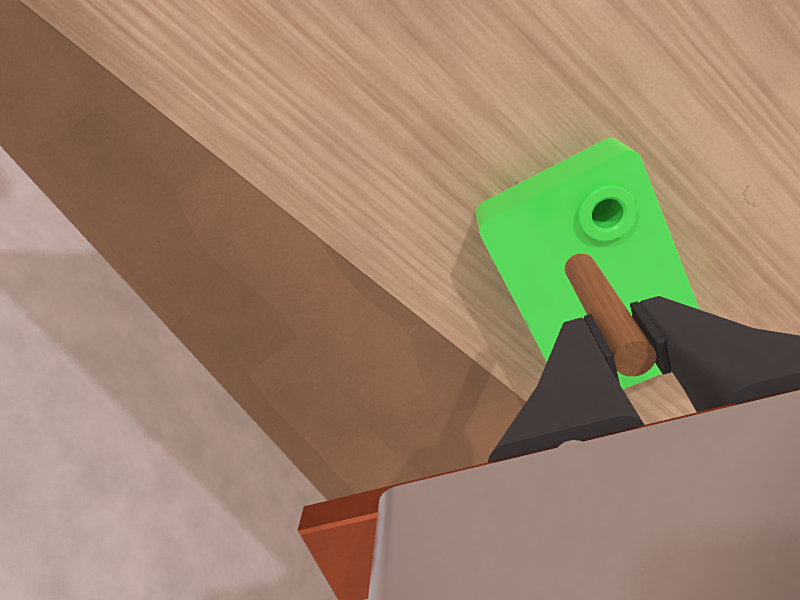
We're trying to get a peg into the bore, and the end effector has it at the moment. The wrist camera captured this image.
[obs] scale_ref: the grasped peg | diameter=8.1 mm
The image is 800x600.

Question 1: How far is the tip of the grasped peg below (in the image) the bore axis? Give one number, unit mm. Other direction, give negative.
7.3

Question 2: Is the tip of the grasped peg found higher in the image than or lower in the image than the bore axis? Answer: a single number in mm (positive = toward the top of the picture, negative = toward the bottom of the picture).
-7.3
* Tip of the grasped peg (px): (579, 267)
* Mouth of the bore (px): (608, 214)
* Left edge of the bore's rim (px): (592, 214)
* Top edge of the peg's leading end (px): (581, 253)
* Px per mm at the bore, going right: 3.4
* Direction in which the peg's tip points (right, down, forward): [0.04, -0.44, 0.90]
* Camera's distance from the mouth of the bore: 18.3 cm
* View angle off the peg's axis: 26.4°
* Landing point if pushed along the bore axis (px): (561, 237)
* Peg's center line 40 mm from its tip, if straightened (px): (624, 342)
